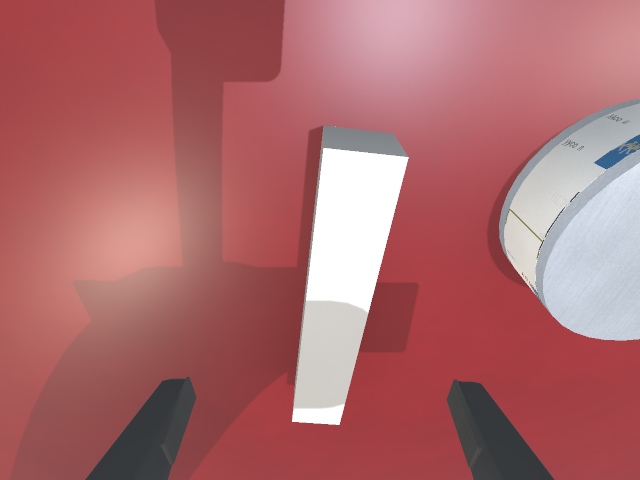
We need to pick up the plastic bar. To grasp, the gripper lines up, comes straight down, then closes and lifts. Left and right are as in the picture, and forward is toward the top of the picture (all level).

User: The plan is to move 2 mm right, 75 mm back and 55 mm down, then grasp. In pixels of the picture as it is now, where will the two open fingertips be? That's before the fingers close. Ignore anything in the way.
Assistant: (253, 379) and (398, 380)

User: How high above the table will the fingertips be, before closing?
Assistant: 4 mm

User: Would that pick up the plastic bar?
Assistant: Yes

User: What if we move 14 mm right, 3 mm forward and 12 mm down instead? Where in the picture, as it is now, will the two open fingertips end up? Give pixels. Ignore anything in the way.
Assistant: (240, 352) and (477, 354)

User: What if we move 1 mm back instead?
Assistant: (194, 388) and (449, 390)

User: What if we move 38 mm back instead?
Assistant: (213, 444) and (429, 446)

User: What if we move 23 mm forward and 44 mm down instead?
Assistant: (216, 257) and (427, 258)

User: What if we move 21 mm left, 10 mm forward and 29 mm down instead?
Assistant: (159, 306) and (378, 307)

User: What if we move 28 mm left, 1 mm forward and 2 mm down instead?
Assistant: (114, 381) and (367, 383)
